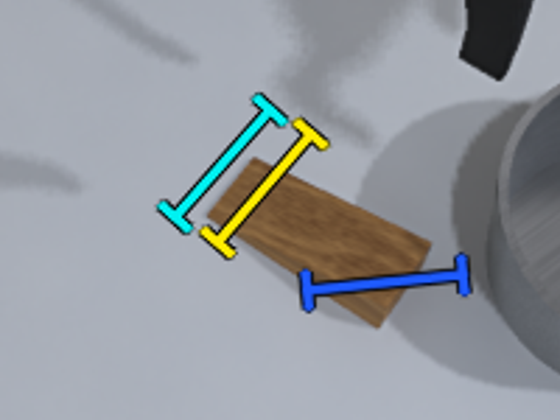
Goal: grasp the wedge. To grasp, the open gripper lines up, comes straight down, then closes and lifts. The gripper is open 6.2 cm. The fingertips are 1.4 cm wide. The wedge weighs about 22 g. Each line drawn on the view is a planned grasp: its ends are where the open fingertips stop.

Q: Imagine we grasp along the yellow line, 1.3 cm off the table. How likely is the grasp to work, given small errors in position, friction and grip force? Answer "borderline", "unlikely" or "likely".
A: unlikely
